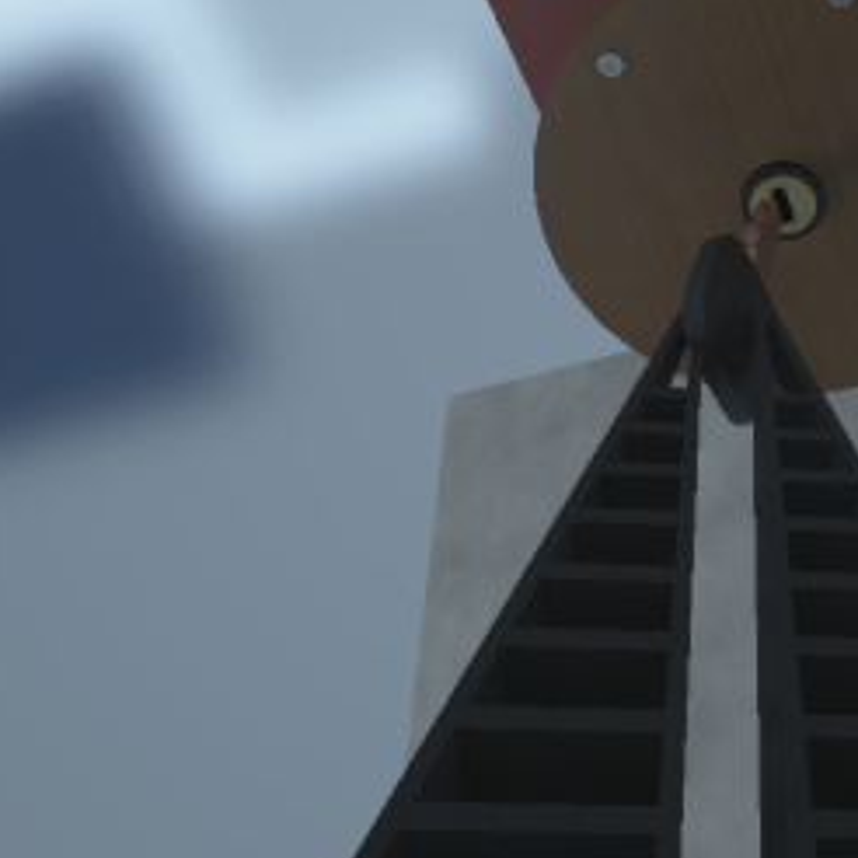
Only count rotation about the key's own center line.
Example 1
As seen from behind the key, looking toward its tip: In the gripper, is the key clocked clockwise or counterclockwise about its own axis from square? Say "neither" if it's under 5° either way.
Counterclockwise
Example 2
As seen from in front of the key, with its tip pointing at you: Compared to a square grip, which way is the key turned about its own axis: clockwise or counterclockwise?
Clockwise
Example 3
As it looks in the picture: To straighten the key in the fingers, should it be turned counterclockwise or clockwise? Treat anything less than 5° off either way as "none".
Clockwise
